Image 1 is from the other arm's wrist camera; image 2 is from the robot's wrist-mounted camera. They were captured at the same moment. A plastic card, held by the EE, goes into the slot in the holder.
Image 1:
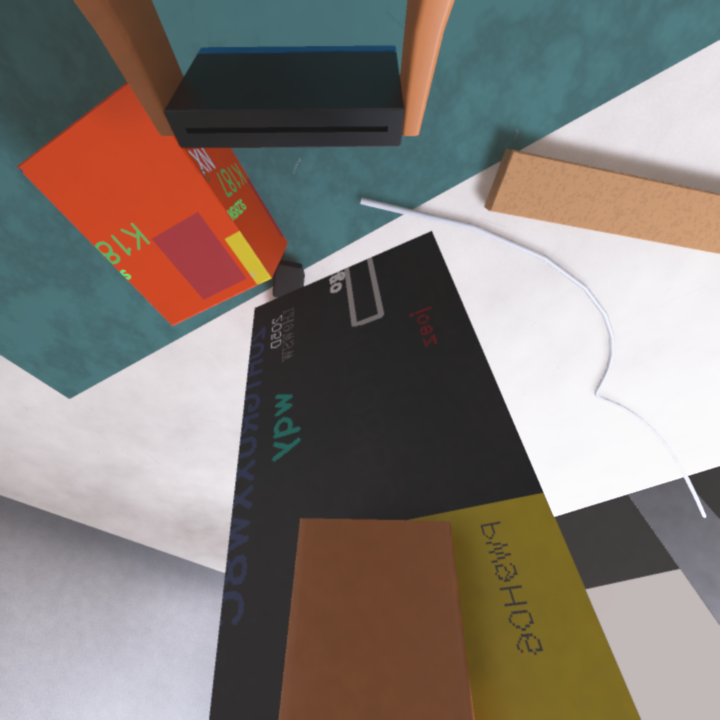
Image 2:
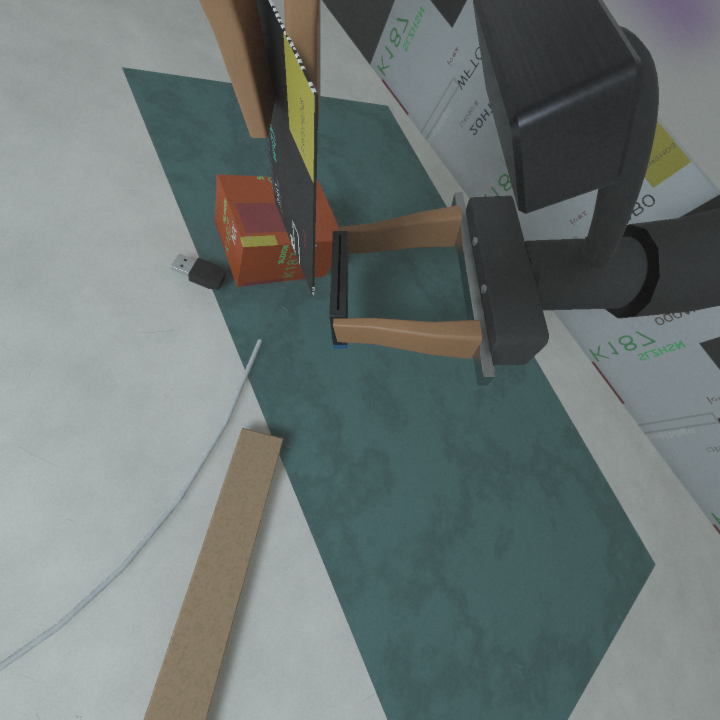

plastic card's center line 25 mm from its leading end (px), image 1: (344, 343)
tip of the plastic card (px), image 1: (336, 272)
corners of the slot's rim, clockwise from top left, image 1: (188, 127), (384, 126), (384, 131), (190, 133)
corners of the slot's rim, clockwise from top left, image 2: (339, 236), (341, 236), (339, 308), (336, 308)
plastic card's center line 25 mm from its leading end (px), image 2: (290, 208)
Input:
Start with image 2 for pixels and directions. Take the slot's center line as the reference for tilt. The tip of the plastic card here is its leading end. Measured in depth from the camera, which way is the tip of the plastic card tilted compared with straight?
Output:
Away from the camera
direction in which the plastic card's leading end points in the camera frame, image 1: [-0.11, -0.80, 0.59]
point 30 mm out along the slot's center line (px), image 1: (272, 200)
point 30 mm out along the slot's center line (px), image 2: (336, 230)
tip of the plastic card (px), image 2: (293, 247)
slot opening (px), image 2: (339, 270)
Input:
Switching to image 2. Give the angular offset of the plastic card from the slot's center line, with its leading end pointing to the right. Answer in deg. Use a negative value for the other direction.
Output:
-6
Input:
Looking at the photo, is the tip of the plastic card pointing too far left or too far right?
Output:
It's pointing too far left.
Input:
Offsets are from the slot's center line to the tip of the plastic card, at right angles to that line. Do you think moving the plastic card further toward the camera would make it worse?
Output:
Yes
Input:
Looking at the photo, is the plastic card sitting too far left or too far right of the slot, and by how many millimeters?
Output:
Too far left, 21.9 mm
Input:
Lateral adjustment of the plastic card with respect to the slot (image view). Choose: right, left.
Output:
Right
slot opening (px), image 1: (286, 129)
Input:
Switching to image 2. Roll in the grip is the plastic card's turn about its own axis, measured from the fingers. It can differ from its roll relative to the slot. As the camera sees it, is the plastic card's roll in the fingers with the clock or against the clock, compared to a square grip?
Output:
against the clock
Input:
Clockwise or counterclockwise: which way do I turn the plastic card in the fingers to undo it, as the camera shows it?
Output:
clockwise
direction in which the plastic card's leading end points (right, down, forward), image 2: [-0.14, 0.30, 0.94]
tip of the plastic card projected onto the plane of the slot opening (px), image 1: (340, 198)
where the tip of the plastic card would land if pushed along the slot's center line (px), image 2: (303, 288)
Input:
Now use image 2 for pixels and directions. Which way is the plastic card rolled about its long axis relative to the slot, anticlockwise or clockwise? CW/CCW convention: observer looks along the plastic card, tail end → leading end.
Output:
anticlockwise
